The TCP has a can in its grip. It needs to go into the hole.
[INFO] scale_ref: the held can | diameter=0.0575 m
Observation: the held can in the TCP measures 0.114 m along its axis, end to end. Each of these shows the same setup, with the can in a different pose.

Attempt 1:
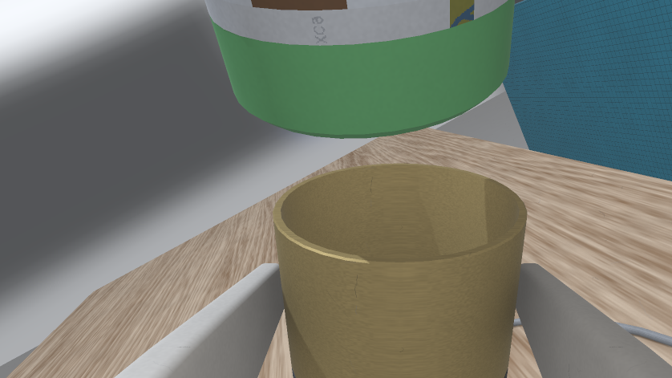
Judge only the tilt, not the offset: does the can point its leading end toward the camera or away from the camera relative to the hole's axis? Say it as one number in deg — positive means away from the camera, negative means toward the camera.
16
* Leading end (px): (371, 72)

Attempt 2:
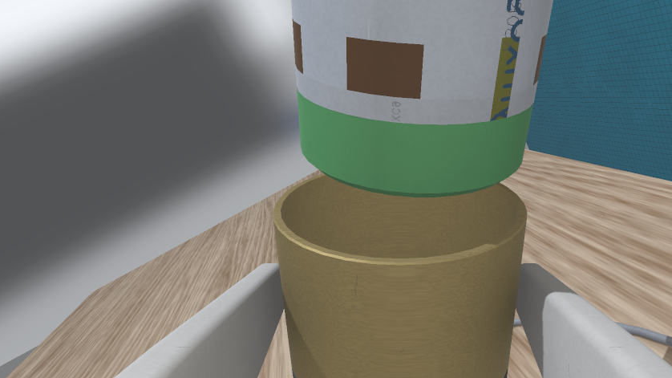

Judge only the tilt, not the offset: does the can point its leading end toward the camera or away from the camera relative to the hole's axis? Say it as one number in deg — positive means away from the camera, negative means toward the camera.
5
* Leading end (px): (411, 150)

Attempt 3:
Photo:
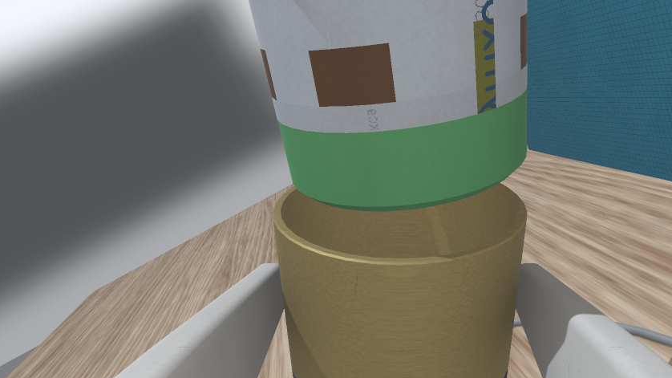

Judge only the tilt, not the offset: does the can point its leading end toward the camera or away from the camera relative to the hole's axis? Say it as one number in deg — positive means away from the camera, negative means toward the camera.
2
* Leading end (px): (408, 164)

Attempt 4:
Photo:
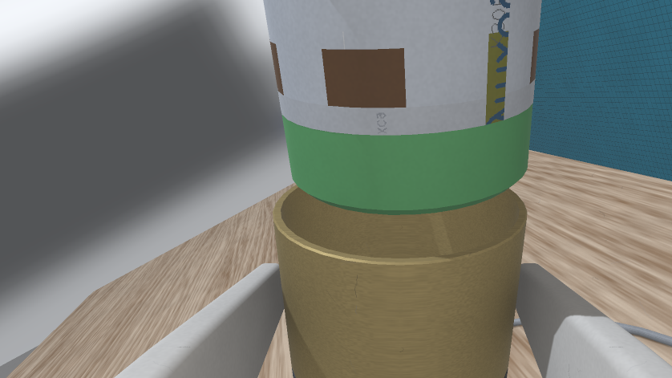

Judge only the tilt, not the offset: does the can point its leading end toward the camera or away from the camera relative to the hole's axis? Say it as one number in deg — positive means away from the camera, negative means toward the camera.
2
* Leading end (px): (408, 167)

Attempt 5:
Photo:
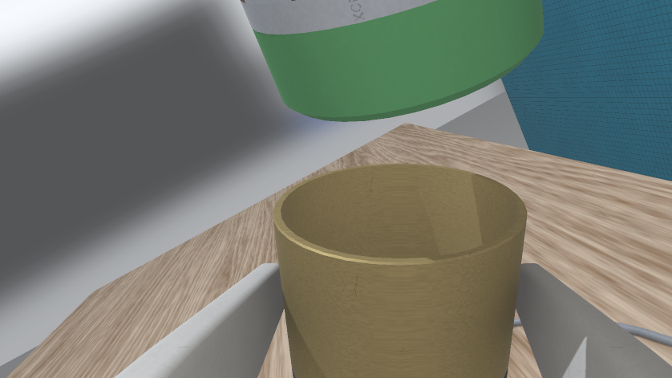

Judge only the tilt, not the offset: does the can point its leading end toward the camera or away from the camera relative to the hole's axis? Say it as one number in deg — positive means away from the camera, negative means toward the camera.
12
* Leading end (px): (408, 62)

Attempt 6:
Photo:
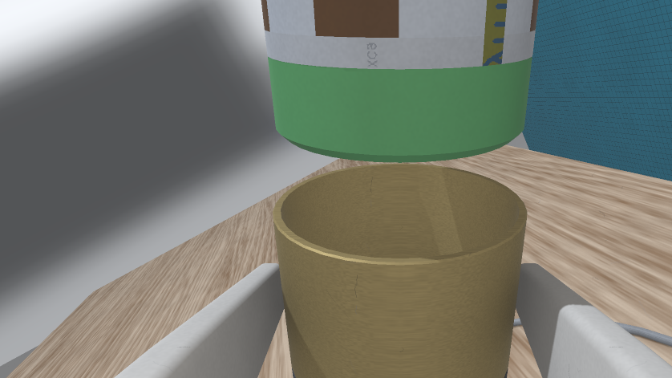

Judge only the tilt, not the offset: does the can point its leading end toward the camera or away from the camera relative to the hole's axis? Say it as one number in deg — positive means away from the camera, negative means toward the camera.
0
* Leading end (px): (399, 127)

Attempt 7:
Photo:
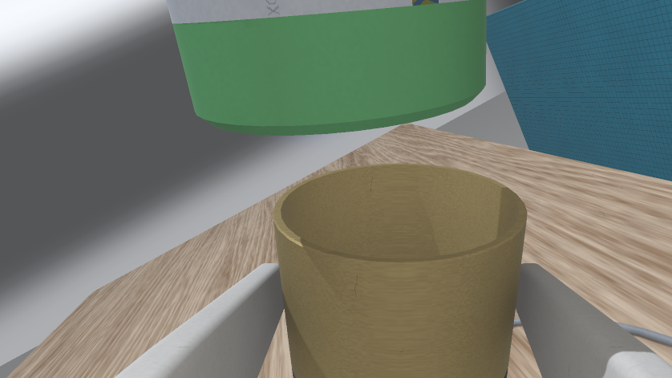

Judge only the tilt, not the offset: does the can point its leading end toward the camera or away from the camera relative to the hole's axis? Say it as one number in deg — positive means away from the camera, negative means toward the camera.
0
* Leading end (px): (344, 100)

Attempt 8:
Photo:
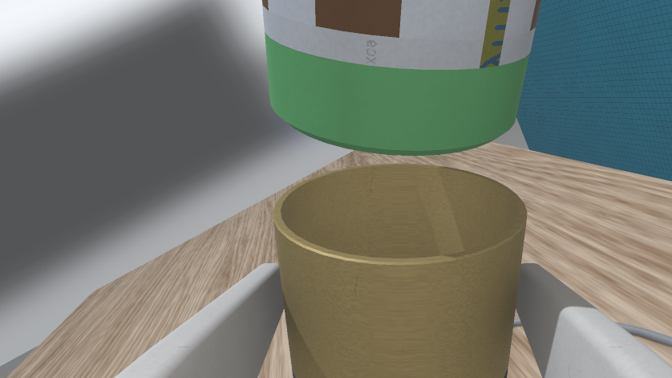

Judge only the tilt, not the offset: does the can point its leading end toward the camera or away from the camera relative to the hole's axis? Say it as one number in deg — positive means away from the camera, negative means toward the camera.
8
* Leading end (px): (393, 107)
